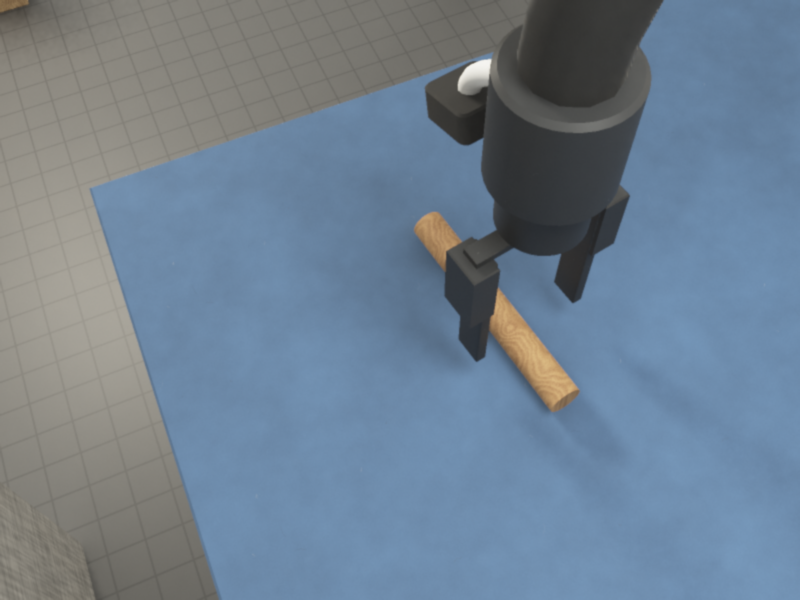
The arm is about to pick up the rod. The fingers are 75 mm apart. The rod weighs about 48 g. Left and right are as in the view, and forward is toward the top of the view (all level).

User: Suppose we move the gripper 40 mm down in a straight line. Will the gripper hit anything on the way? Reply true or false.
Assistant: true
